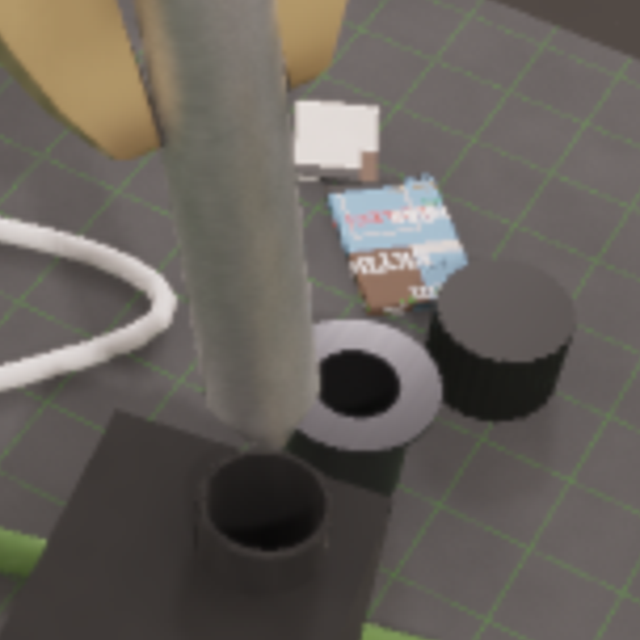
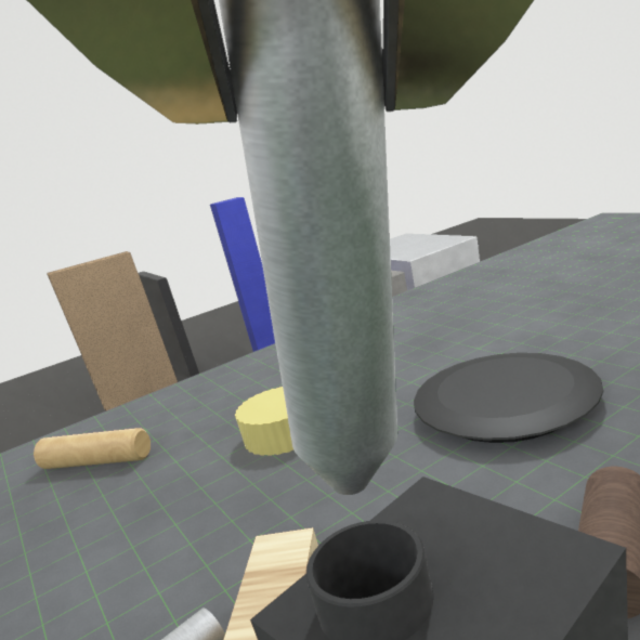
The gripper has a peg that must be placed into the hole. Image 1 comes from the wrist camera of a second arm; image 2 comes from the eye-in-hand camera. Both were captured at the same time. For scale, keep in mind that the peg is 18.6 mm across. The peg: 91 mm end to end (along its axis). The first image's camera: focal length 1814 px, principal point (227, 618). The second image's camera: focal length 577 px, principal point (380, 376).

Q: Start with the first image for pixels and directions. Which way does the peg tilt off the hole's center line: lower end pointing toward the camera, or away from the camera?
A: toward
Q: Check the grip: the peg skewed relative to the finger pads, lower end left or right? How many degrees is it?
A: 0°
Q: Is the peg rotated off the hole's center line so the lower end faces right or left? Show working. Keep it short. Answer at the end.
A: Lower end at (269, 435)
50 mm back along its center line: (234, 197)
If it were straight, that would be at (297, 215)
The difference has a component of 65.8 px left
At about 6.94 px/mm, that's 65.8 / 6.94 = 9.5 mm
Its rear end leans asin(9.5 / 50) = 11° that way, so its lower end points right
=> right
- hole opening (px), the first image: (265, 501)
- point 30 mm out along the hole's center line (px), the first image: (280, 389)
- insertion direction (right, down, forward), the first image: [-0.06, 0.55, 0.83]
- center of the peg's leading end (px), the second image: (349, 482)
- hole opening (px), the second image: (364, 558)
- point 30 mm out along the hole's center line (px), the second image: (331, 427)
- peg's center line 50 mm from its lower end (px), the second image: (322, 214)
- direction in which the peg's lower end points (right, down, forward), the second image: [0.05, 0.84, 0.53]
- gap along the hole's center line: 18.3 mm
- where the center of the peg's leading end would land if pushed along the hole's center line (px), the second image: (368, 558)
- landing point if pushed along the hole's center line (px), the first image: (260, 501)
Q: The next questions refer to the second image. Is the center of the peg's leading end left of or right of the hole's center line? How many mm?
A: right, 0.8 mm
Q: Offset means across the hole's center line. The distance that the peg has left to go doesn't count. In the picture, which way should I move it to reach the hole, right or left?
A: left
